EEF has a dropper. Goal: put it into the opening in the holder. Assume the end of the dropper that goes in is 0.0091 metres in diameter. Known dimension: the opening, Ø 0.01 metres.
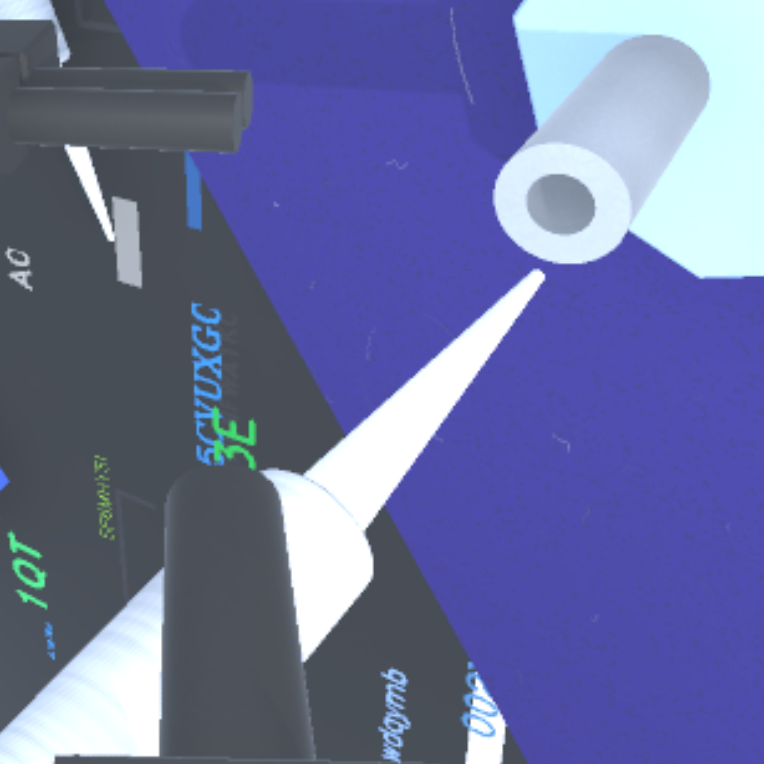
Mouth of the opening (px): (560, 204)
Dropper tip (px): (538, 275)
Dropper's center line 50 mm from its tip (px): (330, 506)
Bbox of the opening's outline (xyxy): [526, 174, 595, 234]
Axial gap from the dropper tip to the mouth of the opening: 22.8 mm
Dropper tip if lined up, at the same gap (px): (510, 269)
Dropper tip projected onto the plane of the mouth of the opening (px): (585, 209)
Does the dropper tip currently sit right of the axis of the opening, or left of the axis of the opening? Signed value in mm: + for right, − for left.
3.6
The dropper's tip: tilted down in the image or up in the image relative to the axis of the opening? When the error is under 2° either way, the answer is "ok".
Up
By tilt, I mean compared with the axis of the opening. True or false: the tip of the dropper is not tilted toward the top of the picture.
False
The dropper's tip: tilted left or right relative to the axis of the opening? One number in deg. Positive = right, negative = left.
6.8
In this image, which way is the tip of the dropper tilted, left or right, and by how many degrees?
Right, 6.8 degrees
